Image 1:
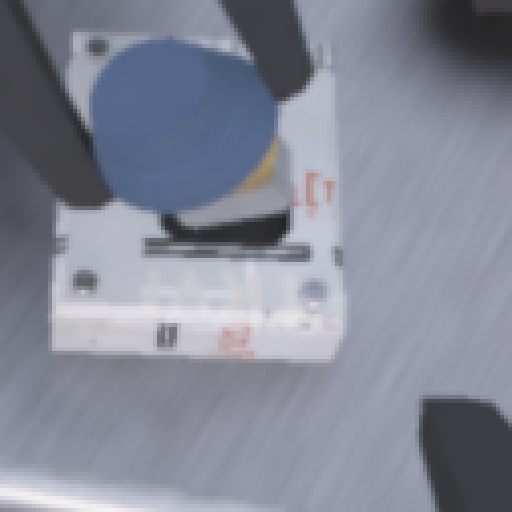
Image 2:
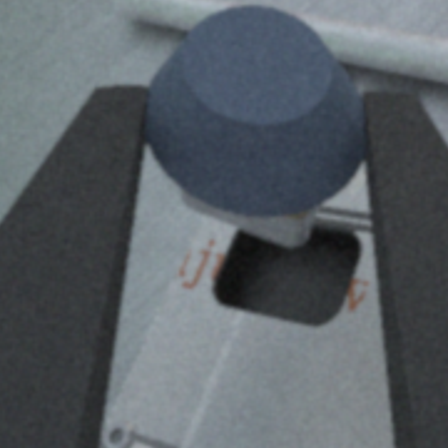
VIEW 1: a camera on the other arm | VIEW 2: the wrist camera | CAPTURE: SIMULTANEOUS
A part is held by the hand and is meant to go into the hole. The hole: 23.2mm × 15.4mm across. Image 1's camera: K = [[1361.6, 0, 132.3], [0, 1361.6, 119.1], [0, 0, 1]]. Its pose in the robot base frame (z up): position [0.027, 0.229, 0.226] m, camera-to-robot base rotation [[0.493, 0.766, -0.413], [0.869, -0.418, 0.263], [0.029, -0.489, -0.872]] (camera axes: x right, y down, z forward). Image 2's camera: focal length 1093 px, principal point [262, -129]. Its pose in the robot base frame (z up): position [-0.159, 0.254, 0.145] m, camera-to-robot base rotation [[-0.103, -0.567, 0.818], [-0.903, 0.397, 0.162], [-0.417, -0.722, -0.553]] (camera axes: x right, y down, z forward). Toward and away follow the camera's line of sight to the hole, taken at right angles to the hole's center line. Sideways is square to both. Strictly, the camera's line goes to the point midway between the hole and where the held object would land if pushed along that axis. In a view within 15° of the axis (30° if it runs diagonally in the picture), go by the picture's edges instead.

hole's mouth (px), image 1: [225, 200]
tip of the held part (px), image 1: [238, 187]
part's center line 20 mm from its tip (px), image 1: [191, 137]
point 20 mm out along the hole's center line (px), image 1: [236, 148]
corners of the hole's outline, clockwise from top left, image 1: [162, 160], [288, 165], [290, 242], [160, 236]
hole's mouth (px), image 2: [285, 267]
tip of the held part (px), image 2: [253, 193]
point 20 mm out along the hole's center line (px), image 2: [230, 196]
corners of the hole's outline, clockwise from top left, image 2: [244, 214], [366, 234], [332, 328], [206, 300]
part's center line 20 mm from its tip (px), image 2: [255, 127]
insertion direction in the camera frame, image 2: [0.42, 0.72, 0.55]
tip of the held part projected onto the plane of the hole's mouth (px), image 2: [290, 242]
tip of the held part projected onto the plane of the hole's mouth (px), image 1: [230, 222]
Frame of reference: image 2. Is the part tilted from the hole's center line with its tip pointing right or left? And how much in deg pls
16° left
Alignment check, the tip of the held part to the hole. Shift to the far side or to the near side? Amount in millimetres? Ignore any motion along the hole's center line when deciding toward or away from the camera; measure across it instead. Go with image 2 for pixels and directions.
3.2 mm to the near side
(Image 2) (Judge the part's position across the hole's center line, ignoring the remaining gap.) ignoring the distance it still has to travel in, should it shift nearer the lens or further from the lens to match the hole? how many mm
nearer the lens, 3.2 mm
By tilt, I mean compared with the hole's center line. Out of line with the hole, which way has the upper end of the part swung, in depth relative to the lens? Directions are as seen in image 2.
Toward the lens
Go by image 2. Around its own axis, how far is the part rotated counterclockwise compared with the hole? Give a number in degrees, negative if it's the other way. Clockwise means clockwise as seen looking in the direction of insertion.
1
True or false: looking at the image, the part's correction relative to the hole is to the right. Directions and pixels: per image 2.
False
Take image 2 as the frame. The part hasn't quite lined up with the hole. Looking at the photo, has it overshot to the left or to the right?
It has overshot to the right.
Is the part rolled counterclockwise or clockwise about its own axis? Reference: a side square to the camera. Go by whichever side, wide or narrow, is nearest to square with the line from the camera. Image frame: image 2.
clockwise
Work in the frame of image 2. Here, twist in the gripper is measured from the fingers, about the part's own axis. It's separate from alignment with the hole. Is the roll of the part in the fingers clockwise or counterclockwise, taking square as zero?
clockwise
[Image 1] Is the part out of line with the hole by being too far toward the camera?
Yes
